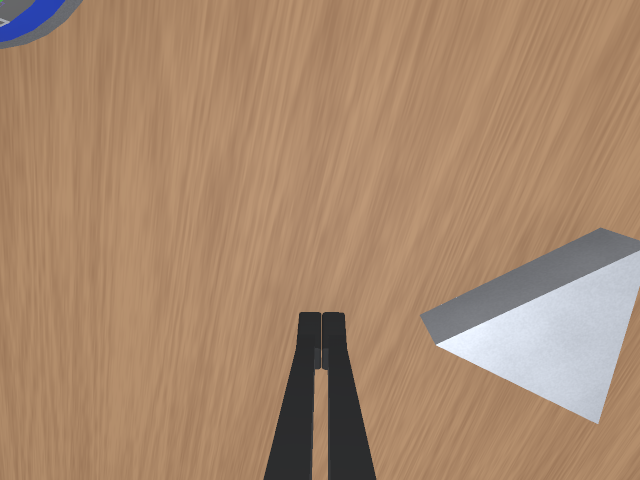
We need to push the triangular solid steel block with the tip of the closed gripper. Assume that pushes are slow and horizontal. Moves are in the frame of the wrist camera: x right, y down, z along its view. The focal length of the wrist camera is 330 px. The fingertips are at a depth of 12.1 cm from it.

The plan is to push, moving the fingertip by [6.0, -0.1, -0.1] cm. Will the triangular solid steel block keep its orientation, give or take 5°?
Yes

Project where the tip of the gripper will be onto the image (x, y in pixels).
[488, 319]

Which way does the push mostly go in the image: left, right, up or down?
right

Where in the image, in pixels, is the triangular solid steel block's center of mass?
[541, 327]

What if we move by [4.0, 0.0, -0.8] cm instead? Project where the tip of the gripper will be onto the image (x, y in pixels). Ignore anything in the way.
[440, 327]
